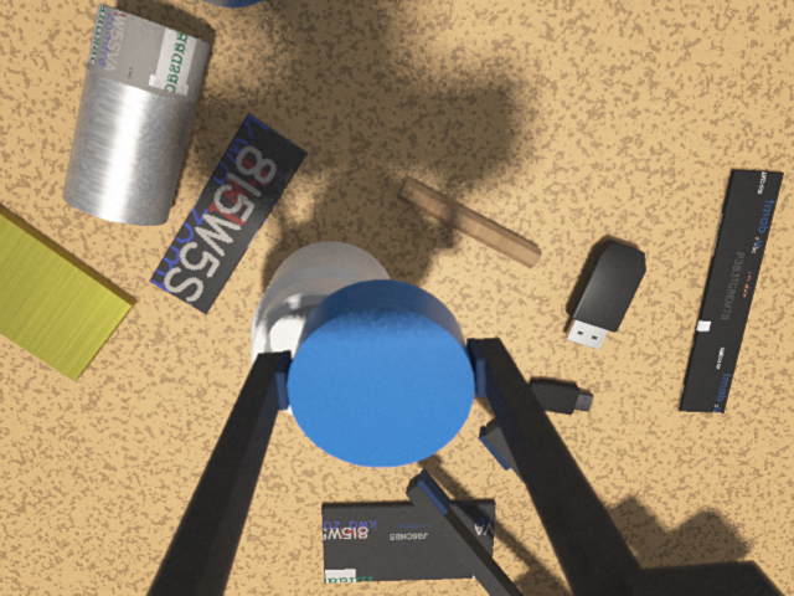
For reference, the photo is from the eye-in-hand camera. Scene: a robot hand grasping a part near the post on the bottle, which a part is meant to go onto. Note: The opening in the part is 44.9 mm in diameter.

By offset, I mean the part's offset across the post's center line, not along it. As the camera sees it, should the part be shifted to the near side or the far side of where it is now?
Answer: the far side
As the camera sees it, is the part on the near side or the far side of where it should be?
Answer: the near side
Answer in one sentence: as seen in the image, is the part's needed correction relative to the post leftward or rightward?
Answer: Its needed correction is leftward.
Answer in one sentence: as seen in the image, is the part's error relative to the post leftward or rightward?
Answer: Its error is rightward.
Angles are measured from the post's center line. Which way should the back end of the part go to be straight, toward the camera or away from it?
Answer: Toward the camera, by 6°.
